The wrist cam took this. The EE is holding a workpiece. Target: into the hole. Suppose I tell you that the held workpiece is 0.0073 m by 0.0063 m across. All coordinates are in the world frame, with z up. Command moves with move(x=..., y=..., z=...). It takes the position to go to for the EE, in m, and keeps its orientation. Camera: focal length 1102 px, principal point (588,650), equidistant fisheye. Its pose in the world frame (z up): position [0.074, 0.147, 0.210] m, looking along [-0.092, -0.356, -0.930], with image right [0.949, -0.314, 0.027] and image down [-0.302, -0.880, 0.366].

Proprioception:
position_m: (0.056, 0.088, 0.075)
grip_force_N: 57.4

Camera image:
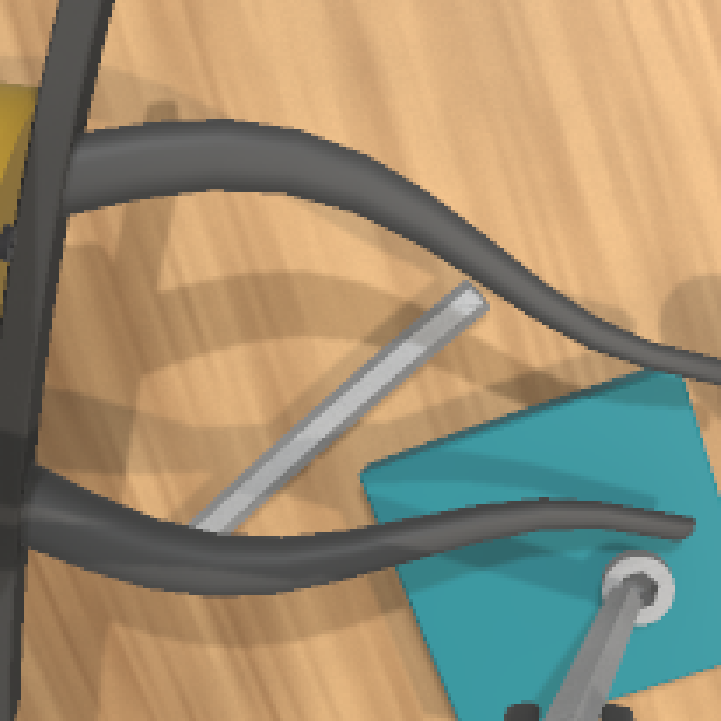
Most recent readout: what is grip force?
57.4 N

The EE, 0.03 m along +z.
move(x=0.056, y=0.088, z=0.105)
